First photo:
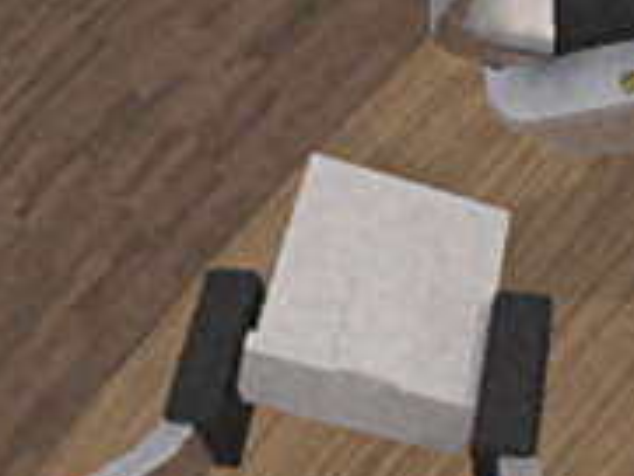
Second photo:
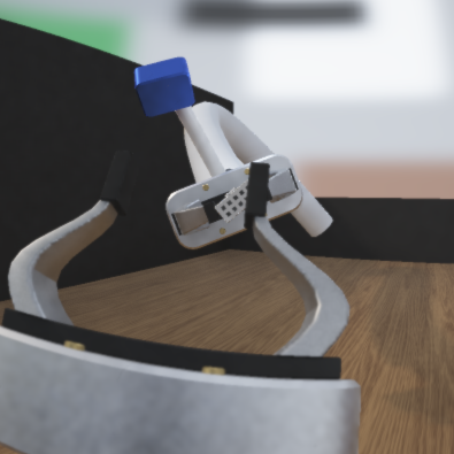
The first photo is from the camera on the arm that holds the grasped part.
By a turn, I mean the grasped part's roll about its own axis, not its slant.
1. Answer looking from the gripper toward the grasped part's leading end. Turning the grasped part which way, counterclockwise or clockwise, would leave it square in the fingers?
Counterclockwise
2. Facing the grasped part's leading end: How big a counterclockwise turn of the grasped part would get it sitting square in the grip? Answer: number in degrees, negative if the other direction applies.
-19
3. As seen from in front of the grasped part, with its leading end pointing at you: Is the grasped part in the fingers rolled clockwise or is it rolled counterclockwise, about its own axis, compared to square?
Counterclockwise
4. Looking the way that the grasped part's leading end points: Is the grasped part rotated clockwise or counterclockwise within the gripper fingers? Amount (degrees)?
Clockwise, 19°
